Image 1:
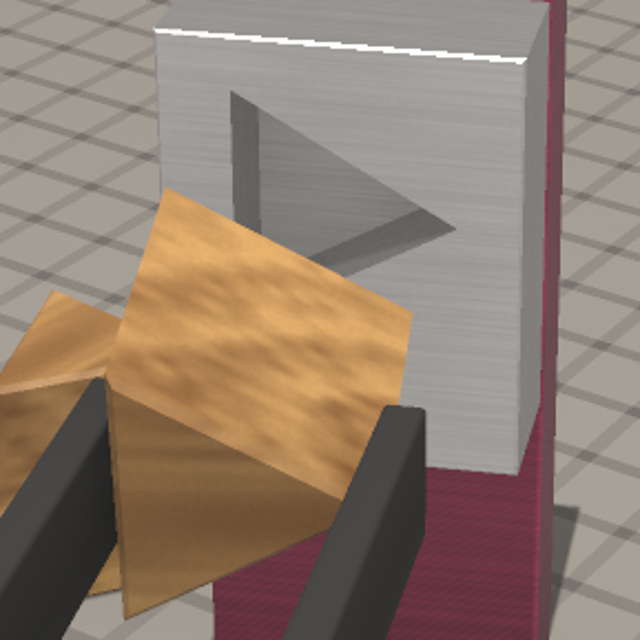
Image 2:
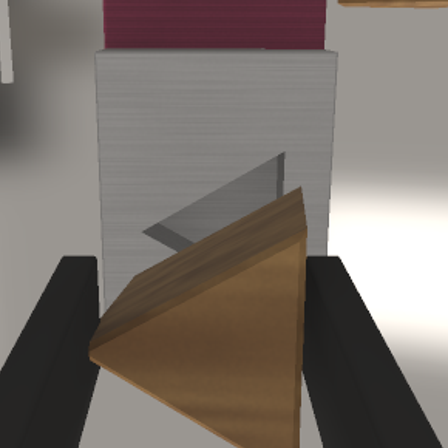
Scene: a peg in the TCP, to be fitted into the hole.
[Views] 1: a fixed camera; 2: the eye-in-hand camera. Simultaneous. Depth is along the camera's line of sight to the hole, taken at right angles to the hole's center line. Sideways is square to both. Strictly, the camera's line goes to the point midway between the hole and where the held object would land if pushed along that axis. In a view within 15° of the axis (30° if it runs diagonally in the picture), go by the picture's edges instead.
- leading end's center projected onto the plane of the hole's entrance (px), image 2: (236, 237)
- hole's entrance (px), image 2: (235, 232)
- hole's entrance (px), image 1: (307, 216)
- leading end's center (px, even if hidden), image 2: (243, 278)
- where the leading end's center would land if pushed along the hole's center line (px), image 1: (305, 208)
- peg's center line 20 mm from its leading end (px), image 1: (231, 392)
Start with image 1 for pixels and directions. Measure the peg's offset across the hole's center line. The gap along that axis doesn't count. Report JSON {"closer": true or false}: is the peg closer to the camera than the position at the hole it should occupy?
{"closer": true}
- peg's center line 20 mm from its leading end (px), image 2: (235, 308)
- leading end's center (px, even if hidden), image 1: (254, 304)
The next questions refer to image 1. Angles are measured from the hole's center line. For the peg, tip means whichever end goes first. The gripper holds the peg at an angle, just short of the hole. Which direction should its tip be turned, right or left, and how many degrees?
Right, 8 degrees
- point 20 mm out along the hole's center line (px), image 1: (272, 282)
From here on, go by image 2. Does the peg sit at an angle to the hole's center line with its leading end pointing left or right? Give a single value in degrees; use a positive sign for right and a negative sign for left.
6
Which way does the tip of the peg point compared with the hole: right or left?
Right
